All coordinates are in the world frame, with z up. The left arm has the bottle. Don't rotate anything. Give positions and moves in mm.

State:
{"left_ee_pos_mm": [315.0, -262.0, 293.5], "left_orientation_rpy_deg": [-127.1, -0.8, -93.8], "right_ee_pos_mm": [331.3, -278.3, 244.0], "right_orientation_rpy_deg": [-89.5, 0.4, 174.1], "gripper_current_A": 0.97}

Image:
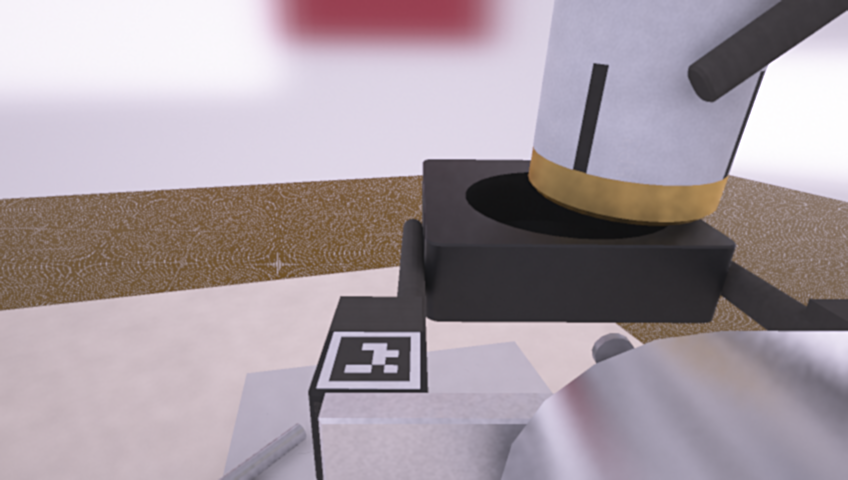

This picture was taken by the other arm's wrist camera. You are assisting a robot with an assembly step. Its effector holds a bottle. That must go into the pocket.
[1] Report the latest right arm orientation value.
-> [-89.5, 0.4, 174.1]
